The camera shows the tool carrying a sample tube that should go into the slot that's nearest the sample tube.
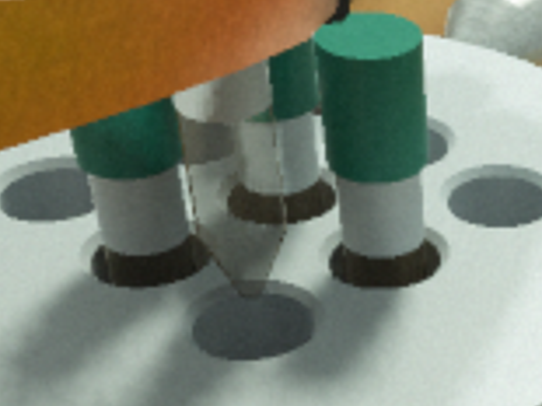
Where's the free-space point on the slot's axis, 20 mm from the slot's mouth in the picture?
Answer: (227, 137)

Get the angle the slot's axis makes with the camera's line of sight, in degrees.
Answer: 55

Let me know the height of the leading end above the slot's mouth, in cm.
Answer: 0.02

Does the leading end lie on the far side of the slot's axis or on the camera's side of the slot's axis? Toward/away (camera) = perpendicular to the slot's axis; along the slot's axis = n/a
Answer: Far side

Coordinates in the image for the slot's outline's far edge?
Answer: (248, 285)

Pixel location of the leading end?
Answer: (251, 293)

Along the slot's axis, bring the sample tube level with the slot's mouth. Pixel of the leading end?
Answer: (251, 294)

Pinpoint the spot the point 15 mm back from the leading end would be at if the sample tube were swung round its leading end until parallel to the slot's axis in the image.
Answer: (232, 161)

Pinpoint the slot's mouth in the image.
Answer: (252, 318)

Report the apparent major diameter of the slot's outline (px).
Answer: 123

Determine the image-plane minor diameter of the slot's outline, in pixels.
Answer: 69
